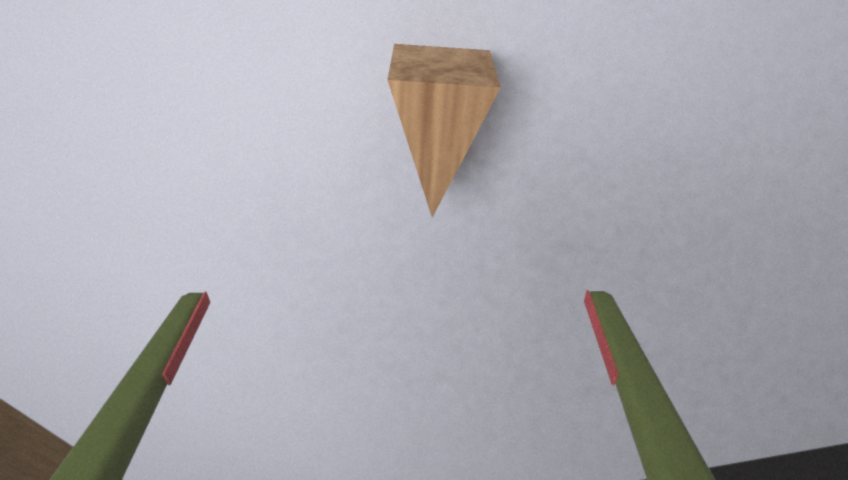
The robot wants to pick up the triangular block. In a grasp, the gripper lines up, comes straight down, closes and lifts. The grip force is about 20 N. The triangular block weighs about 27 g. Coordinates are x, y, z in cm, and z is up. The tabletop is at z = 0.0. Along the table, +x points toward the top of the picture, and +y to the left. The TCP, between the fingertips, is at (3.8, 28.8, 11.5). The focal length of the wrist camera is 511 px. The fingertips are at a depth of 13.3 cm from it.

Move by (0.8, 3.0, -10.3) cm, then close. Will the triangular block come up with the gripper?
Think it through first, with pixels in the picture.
Open fingertips: (217, 106) and (454, 104)
Their height above the table: 1.2 cm
Way in: a finger hits the triangular block at (458, 140).
Answer: No
